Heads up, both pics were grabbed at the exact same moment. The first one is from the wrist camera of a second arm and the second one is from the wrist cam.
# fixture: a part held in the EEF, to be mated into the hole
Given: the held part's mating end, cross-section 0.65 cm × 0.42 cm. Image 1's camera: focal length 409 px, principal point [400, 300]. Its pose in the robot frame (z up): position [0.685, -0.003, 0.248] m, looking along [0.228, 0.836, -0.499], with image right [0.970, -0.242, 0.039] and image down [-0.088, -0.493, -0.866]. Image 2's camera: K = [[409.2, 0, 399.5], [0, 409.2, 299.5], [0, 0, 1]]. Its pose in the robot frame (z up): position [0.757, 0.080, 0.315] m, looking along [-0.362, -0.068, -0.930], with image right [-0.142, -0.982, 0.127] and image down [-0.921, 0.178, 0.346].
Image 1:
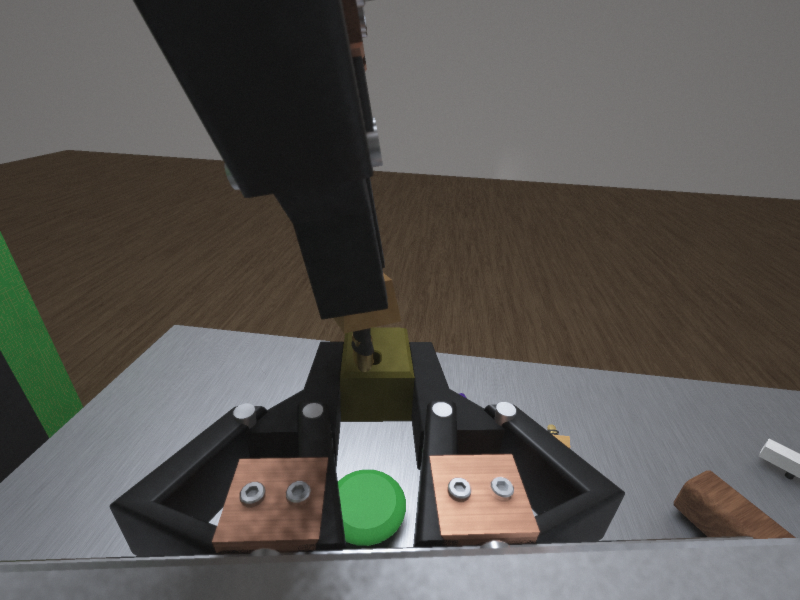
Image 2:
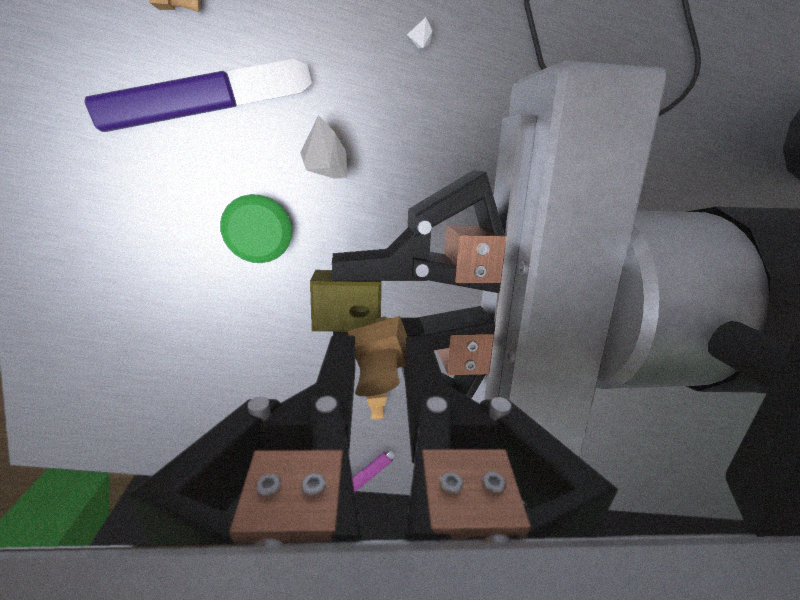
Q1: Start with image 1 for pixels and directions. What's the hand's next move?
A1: Swing the part's back end 3° right and 3° toward the camera, pivoting on its leading end. Turn it 20° clockwise, as seen from its back end. Shift the part 2 mm right and 8 mm away from the camera. Then slide it straight in.
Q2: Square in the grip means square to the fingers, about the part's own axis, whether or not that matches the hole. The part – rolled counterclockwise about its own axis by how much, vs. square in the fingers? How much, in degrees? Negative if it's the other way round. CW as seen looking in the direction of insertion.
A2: 21
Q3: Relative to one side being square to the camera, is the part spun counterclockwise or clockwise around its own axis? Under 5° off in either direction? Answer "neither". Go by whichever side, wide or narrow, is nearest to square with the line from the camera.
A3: counterclockwise
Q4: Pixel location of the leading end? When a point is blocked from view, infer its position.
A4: [363, 366]
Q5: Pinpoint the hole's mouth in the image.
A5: [372, 357]
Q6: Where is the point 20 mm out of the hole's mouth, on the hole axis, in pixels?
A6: [373, 291]
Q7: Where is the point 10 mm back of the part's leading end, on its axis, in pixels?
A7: [361, 331]
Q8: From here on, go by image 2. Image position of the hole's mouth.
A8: [359, 311]
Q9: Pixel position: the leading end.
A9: [382, 320]
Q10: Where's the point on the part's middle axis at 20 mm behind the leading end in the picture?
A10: [380, 348]
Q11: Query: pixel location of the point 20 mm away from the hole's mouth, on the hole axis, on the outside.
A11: [357, 335]
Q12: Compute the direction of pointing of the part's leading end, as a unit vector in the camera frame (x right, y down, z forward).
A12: [-0.01, -0.39, 0.92]
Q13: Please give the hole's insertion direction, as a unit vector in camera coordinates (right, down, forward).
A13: [-0.06, -0.34, 0.94]
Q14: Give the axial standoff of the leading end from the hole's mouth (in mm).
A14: 3 mm
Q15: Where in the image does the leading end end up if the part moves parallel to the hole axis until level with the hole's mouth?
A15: [382, 318]
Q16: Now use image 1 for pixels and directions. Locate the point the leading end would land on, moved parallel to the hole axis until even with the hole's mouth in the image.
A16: [363, 375]
